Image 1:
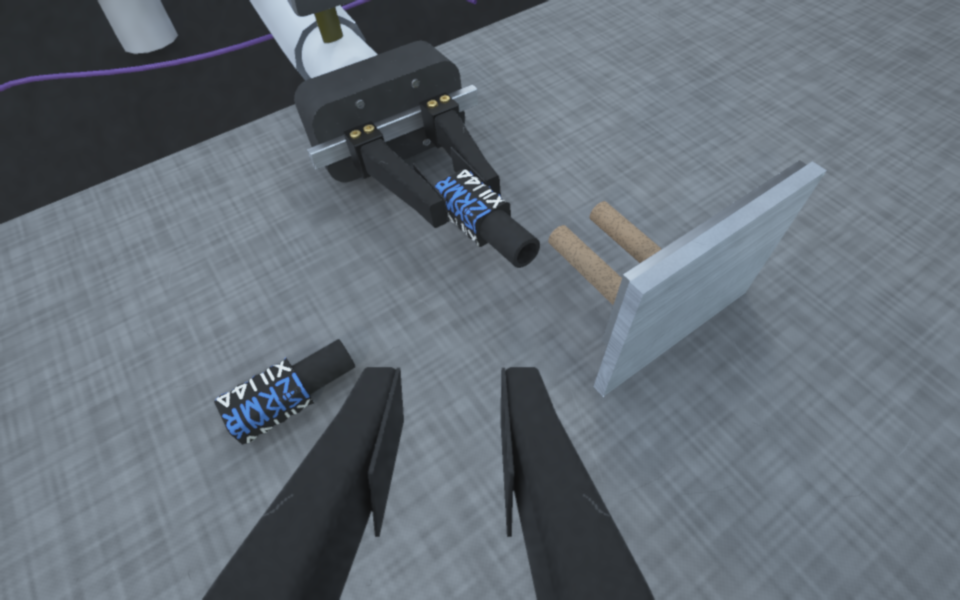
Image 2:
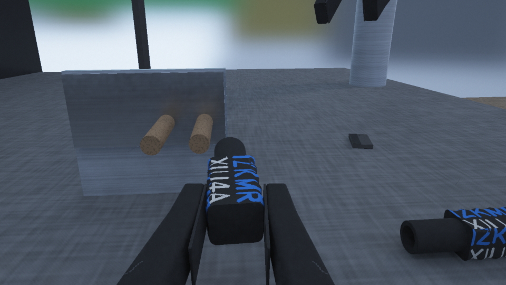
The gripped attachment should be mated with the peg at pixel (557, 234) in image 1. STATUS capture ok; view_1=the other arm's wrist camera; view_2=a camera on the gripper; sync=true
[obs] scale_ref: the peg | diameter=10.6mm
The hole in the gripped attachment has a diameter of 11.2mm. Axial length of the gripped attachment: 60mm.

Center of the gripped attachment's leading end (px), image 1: (526, 253)
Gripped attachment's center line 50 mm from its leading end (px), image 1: (463, 198)
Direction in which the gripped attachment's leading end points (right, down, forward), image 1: [0.59, 0.59, -0.55]
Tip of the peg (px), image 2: (199, 144)
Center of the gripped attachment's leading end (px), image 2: (229, 151)
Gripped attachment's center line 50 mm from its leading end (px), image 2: (234, 208)
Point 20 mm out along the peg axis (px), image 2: (195, 157)
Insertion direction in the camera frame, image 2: [-0.08, -0.30, 0.95]
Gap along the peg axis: 1.9 mm
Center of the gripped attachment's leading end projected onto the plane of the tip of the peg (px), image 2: (229, 149)
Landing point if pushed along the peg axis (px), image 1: (529, 256)
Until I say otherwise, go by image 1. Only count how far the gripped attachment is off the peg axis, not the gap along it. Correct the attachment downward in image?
No
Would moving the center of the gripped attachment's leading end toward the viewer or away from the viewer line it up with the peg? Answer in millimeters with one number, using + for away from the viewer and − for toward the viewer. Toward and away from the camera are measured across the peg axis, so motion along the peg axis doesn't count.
+4.7
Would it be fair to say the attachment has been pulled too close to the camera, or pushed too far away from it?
pulled
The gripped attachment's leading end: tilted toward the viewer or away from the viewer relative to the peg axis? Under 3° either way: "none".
Toward
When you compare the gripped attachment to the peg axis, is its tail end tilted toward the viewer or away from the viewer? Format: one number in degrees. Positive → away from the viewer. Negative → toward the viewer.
+5
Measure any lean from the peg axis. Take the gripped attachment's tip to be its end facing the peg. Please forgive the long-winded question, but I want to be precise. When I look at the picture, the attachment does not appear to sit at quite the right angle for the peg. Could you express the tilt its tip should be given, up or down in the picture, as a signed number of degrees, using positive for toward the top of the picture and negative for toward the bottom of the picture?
-4°
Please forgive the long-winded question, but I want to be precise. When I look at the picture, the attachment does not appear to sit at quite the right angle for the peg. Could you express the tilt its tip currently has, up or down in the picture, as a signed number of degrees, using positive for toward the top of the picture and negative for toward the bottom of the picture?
+4°
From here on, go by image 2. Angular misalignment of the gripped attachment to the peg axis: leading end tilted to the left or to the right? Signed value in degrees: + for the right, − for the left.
-2
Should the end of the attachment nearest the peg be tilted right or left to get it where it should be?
right
